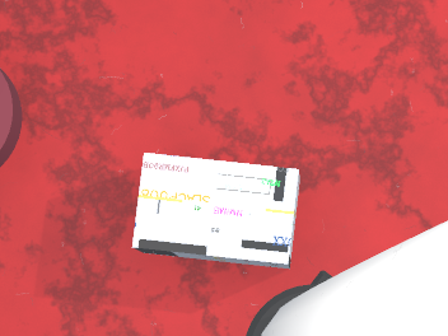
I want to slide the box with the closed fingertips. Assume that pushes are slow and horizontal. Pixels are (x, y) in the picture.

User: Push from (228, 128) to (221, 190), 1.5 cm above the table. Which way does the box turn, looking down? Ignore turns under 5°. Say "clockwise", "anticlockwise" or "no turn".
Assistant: no turn
